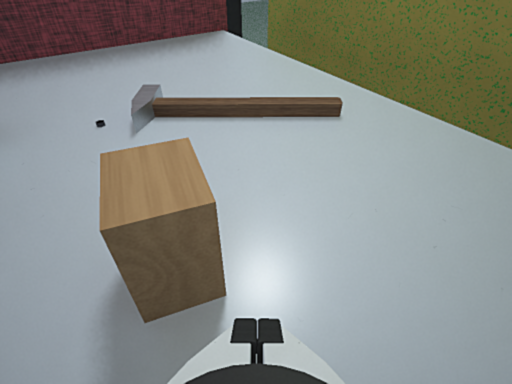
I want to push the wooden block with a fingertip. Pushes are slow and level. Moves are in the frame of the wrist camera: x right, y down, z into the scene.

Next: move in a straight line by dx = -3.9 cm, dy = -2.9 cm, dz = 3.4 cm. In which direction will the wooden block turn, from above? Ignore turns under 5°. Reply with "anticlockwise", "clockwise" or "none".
none

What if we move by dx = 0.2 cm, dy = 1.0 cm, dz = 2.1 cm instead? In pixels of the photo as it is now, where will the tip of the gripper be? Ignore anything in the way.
(260, 338)

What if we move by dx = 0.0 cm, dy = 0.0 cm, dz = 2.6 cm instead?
(256, 316)
